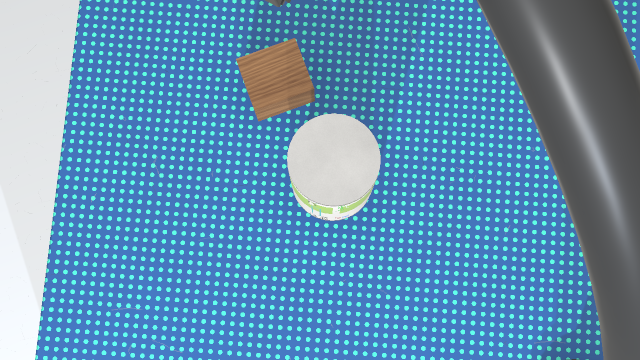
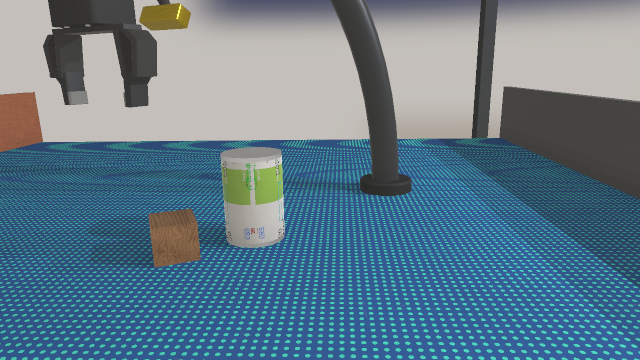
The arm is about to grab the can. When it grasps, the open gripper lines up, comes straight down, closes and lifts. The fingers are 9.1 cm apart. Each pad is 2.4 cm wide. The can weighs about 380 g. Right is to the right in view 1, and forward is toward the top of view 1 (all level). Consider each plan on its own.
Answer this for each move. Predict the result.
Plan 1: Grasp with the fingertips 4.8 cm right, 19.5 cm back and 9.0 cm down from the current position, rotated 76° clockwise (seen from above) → A finger hits the can on the way in.
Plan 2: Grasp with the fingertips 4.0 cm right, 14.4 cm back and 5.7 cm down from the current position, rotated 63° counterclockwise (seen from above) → The fingers miss it, and close on air.
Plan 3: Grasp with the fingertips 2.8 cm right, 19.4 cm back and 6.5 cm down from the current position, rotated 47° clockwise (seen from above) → It slips out as the fingers close.
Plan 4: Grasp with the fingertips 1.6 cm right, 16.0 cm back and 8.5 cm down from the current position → It's held firmly, and lifts cleanly.
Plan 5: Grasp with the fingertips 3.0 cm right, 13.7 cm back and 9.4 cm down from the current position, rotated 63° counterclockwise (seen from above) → A finger hits the can on the way in.
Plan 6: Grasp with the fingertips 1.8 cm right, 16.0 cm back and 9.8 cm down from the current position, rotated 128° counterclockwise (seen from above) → It's held firmly, and lifts cleanly.
